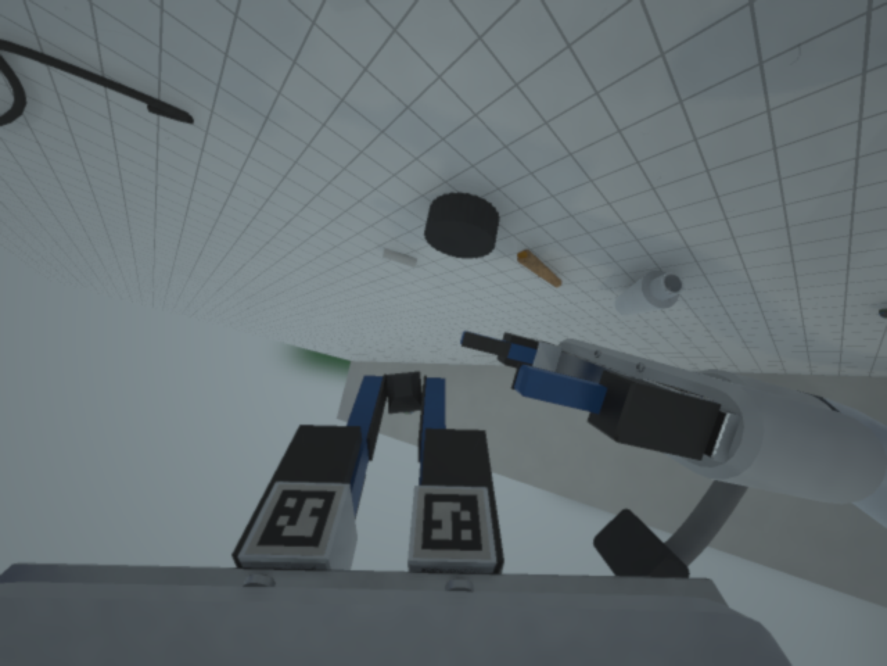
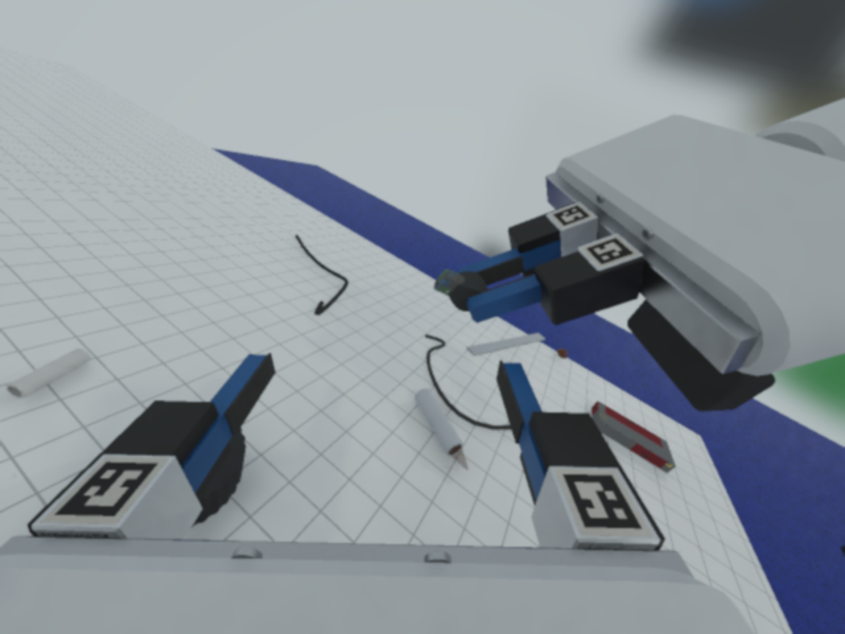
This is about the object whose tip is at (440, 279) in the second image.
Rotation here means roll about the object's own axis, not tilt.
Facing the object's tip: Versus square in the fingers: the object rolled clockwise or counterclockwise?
clockwise

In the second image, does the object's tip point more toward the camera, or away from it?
toward

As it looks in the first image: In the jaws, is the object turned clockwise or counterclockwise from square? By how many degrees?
counterclockwise, 8 degrees

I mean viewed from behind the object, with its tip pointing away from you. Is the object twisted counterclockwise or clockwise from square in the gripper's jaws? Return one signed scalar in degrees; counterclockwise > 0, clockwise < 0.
8

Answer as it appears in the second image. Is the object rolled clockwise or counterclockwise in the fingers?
clockwise
